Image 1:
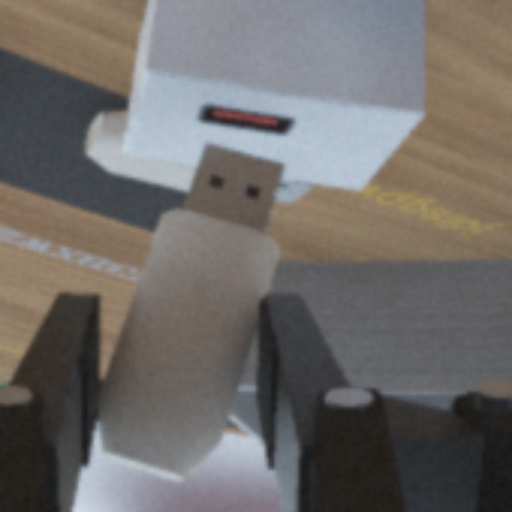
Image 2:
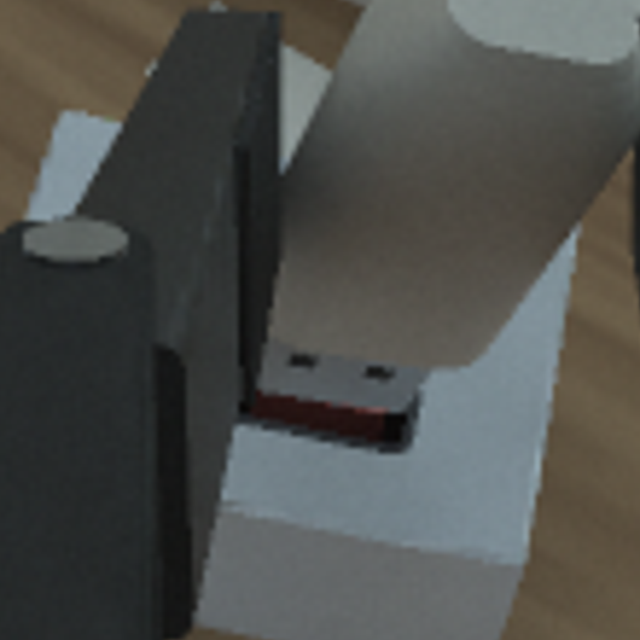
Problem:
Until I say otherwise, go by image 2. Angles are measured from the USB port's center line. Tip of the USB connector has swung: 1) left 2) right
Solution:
1
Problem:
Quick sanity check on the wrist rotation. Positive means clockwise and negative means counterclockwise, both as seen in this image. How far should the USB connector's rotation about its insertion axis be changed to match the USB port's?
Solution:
9°
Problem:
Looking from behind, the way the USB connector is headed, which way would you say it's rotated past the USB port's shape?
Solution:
Counterclockwise.
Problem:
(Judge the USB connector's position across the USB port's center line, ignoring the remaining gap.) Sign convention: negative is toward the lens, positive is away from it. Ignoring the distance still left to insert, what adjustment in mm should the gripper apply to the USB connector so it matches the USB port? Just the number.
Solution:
1.7
